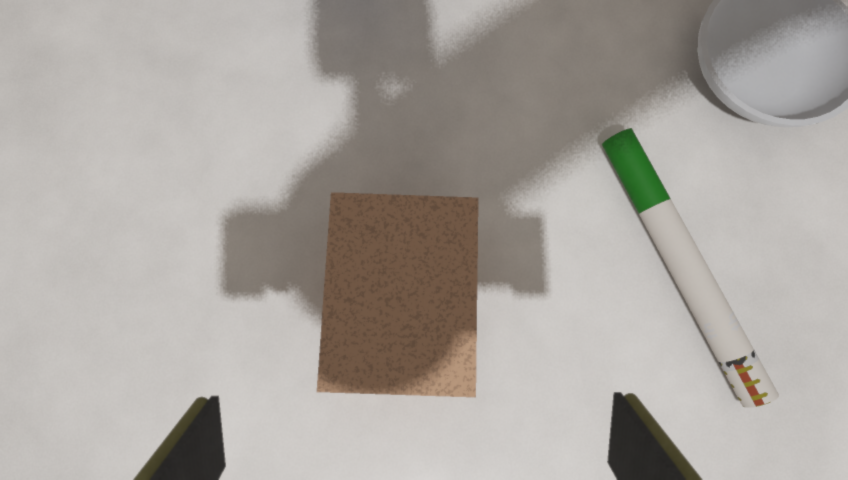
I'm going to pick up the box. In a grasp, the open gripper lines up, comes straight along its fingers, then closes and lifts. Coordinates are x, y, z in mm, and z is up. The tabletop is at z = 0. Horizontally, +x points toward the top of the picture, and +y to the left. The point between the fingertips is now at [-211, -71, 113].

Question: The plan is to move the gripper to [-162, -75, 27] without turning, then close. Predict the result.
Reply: It's held firmly, and lifts cleanly.

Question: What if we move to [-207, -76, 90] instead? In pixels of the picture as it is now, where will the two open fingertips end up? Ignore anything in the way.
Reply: [269, 402] and [598, 399]

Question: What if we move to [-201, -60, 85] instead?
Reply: [226, 380] and [542, 378]
